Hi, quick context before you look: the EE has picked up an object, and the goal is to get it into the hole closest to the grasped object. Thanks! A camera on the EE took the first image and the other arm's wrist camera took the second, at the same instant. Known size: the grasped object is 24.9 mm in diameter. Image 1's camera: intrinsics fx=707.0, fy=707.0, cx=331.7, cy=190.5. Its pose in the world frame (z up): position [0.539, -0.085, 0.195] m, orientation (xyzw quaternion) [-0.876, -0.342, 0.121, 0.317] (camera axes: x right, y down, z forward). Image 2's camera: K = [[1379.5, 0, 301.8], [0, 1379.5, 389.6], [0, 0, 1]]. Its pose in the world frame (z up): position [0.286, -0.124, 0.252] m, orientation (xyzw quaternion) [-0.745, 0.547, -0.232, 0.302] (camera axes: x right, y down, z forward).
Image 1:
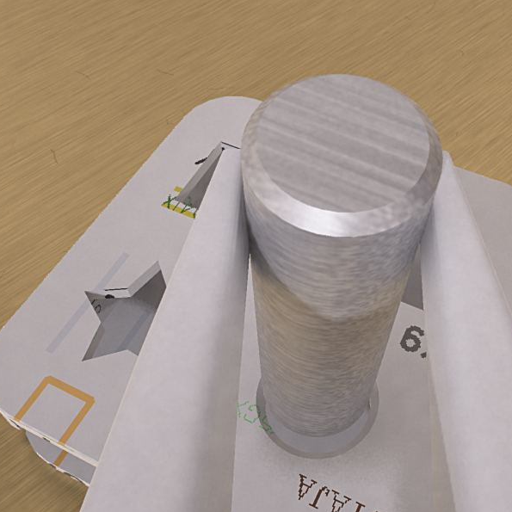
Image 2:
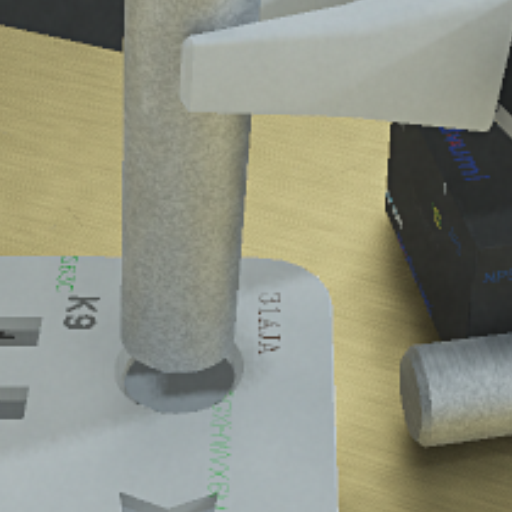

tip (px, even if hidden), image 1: [317, 383]
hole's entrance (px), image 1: [317, 396]
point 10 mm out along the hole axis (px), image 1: [317, 378]
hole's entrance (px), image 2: [179, 367]
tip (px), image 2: [177, 343]
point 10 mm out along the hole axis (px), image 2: [176, 334]
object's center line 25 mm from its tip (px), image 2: [181, 249]
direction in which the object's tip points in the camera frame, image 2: [-0.09, 0.76, 0.64]
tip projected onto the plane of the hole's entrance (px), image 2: [179, 367]
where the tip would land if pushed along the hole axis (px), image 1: [317, 396]
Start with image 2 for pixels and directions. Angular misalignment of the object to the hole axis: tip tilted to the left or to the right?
left
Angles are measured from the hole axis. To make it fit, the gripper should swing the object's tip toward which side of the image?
Right
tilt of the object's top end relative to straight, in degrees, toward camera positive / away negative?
-5°
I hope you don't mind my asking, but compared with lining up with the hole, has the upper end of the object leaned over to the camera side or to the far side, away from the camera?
Far side
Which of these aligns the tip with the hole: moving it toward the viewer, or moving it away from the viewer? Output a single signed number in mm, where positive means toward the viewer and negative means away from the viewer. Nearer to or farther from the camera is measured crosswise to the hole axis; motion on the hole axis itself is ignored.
0
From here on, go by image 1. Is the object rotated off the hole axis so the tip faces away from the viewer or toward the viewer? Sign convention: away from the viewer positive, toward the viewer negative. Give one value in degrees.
+6
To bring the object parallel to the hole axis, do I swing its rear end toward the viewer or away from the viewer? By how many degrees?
away, 6°
